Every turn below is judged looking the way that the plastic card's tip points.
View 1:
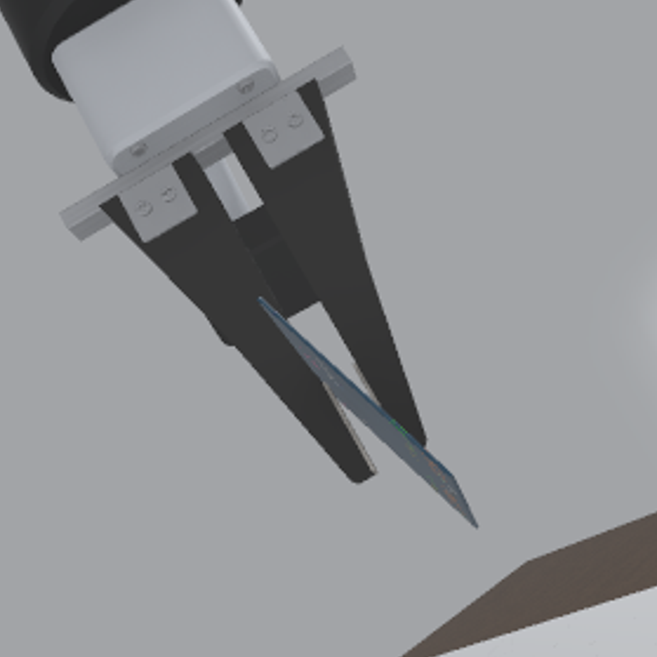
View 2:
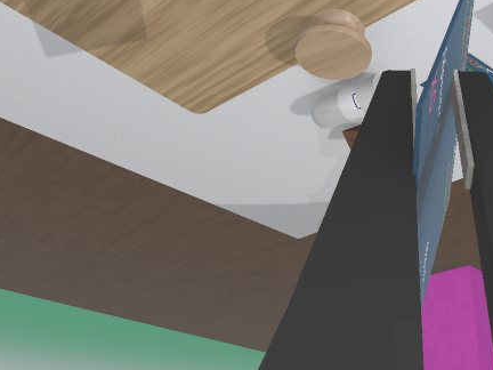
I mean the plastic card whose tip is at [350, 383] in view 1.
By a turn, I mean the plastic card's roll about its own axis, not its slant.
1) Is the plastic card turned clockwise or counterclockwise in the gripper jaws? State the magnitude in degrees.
Clockwise, 17°
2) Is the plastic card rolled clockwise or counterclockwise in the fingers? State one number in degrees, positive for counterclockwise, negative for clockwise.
-17
